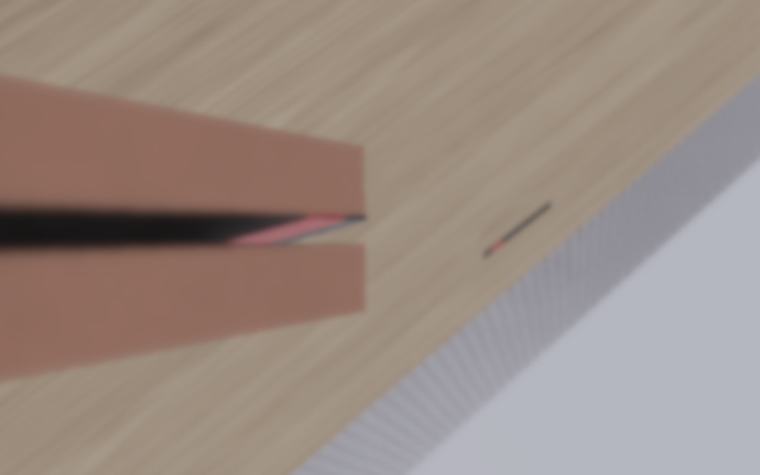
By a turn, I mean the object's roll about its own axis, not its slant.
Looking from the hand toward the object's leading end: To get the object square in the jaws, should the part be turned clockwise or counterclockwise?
clockwise

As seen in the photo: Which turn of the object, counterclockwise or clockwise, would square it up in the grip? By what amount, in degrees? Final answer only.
clockwise, 15°
